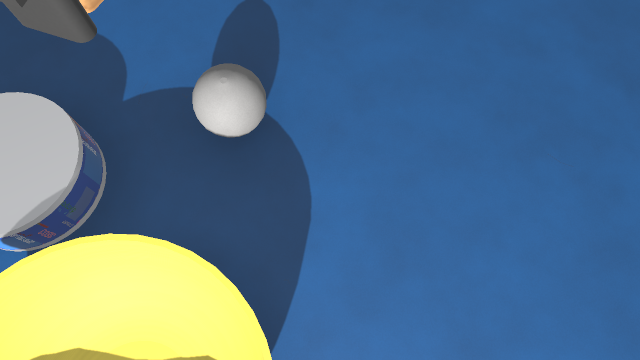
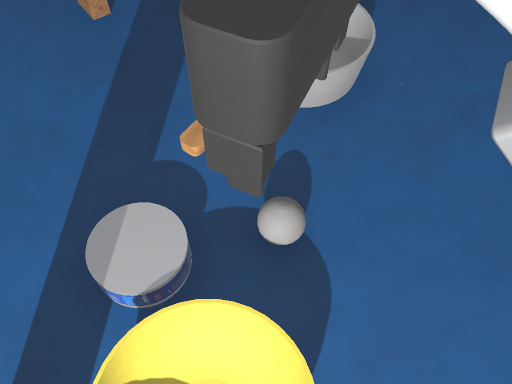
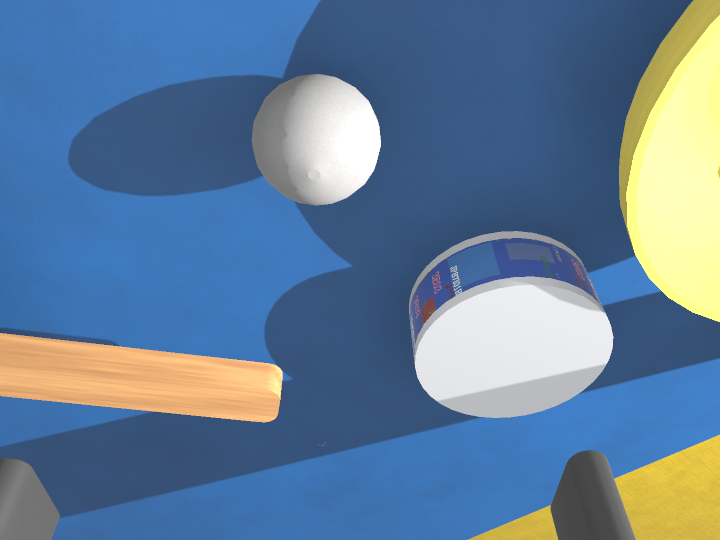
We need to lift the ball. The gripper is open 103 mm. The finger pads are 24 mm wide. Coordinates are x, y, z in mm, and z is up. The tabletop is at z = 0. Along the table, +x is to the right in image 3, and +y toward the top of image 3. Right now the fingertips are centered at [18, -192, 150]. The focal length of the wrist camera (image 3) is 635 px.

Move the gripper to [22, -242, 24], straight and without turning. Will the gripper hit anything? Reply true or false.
true

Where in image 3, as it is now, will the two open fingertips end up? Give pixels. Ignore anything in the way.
[208, 271] and [464, 268]

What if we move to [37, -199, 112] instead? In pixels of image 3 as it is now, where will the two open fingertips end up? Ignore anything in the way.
[183, 366] and [588, 361]

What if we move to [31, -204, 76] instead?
[190, 286] and [531, 282]

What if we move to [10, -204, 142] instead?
[38, 486] and [500, 480]

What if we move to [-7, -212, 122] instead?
[8, 433] and [414, 428]

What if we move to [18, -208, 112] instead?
[117, 390] and [510, 386]

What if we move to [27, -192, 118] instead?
[132, 367] and [560, 362]
